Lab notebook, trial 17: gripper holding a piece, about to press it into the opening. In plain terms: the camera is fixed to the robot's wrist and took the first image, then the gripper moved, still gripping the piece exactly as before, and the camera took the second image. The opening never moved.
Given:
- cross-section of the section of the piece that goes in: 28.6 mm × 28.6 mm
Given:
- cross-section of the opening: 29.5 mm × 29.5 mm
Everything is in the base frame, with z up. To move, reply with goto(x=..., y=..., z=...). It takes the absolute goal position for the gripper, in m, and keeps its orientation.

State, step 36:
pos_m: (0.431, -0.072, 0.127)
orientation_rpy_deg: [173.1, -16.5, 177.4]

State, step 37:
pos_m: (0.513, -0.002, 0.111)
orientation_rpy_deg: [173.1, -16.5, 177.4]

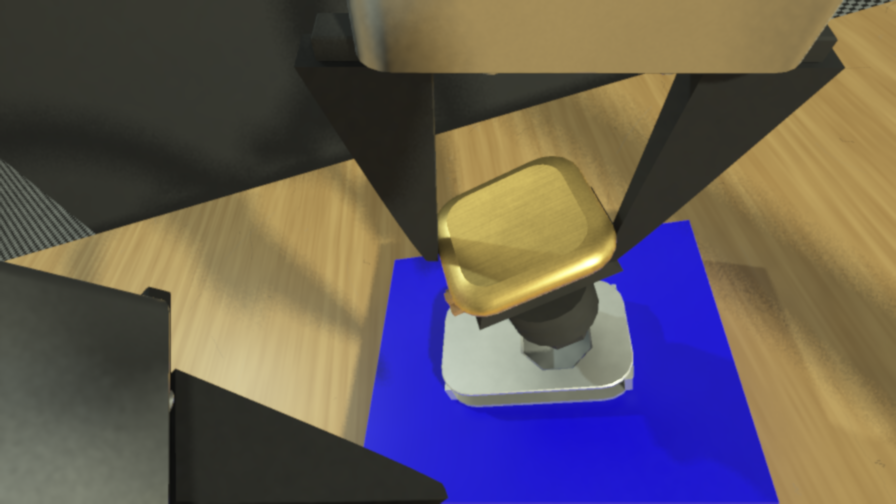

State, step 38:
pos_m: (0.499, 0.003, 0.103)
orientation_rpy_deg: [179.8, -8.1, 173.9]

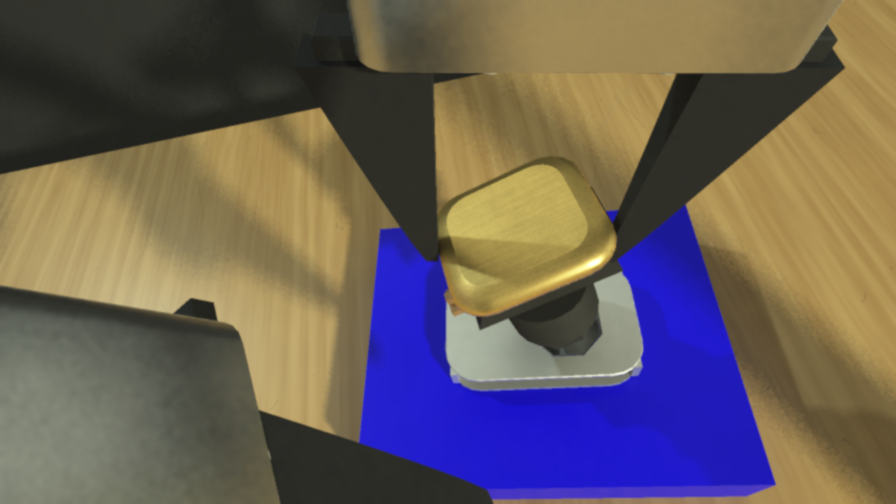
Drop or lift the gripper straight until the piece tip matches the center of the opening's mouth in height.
goto(x=0.499, y=0.003, z=0.098)
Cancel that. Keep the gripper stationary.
goto(x=0.499, y=0.003, z=0.103)
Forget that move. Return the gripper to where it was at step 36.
goto(x=0.431, y=-0.072, z=0.127)
